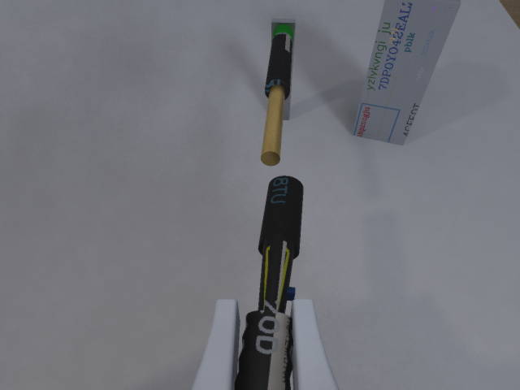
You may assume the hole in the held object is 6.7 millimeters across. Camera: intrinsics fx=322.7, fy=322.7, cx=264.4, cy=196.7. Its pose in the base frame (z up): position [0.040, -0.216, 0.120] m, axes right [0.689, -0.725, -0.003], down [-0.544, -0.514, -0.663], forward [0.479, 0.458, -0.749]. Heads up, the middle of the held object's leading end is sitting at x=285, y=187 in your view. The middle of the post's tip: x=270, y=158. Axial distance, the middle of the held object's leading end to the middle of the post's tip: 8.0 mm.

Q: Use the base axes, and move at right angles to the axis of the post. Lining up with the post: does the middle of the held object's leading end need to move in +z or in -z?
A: +z
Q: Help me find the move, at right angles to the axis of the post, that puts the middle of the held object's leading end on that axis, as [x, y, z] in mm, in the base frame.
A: [-3.4, 4.2, 4.3]
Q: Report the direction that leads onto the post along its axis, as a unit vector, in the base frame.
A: [0.78, 0.63, 0.00]
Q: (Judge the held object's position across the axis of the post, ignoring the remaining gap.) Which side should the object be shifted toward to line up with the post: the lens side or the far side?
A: the lens side
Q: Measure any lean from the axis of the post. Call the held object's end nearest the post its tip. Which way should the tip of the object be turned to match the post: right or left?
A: Left
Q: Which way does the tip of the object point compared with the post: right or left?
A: Right
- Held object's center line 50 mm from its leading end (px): x=265, y=362
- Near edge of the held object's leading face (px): x=287, y=175
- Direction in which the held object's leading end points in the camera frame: [0.13, -0.75, 0.65]
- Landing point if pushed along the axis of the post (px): x=286, y=169
